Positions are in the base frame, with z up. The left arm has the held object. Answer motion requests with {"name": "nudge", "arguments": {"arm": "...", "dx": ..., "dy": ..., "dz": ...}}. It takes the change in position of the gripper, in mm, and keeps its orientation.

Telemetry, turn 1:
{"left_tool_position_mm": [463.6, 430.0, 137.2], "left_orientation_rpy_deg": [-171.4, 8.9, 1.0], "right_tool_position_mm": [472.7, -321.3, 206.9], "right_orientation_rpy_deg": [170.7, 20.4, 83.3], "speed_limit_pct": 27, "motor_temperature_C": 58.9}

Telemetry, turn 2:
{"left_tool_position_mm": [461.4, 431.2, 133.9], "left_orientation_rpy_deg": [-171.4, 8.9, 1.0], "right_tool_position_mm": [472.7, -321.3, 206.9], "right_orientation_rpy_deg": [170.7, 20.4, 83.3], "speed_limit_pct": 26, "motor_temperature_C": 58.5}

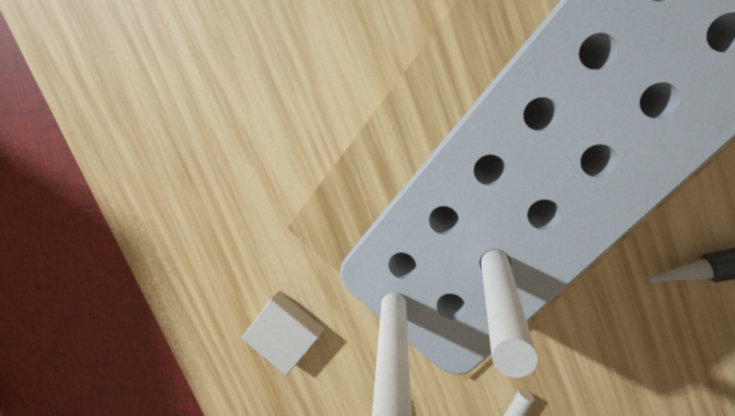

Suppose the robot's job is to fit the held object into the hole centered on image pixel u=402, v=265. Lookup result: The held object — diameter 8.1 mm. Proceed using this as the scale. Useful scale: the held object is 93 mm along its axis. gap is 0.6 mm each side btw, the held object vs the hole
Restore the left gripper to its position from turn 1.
{"name": "nudge", "arguments": {"arm": "left", "dx": 2.2, "dy": -1.2, "dz": 3.3}}
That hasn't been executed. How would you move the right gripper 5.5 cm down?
{"name": "nudge", "arguments": {"arm": "right", "dx": 0.0, "dy": 0.0, "dz": -55.0}}
